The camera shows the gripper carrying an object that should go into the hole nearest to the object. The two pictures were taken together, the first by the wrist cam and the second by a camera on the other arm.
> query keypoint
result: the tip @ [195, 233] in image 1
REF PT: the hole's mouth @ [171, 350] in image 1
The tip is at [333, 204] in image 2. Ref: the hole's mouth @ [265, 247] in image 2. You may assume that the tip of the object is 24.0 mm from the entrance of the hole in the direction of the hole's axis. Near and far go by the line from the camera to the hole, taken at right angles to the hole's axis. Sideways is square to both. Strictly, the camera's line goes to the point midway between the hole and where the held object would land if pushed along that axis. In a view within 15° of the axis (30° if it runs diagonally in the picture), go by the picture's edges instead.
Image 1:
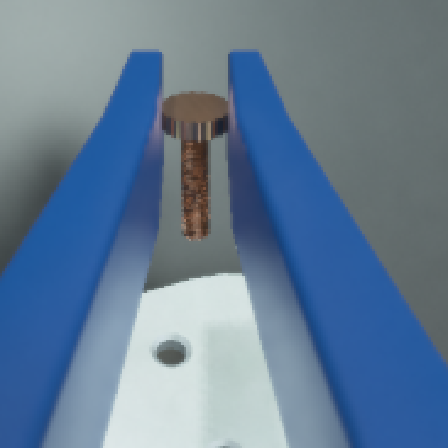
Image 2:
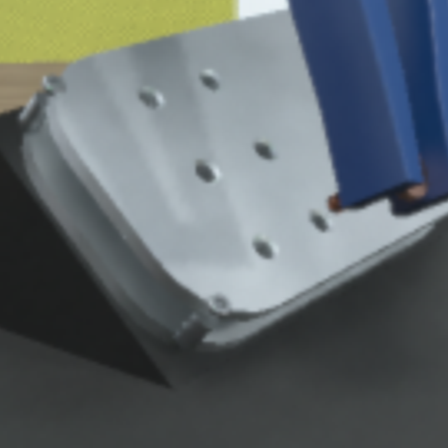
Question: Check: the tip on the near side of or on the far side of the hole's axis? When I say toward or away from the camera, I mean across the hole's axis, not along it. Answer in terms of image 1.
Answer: far side
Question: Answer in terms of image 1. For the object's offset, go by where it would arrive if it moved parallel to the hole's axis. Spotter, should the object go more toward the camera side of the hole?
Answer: Yes
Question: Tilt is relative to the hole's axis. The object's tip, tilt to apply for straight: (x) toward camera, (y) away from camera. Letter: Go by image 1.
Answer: y
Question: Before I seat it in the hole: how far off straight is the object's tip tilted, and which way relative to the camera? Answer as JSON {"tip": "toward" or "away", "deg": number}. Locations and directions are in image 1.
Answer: {"tip": "toward", "deg": 17}
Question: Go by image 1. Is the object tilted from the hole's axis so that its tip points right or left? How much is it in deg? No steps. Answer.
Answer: right, 5°
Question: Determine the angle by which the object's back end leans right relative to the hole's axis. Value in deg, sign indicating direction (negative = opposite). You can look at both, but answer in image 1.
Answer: -5
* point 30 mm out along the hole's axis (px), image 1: [180, 241]
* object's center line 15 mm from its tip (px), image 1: [195, 143]
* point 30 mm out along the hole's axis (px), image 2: [349, 162]
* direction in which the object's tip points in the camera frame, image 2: [-0.67, 0.20, 0.71]
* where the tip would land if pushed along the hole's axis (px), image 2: [266, 271]
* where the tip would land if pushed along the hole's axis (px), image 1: [186, 319]
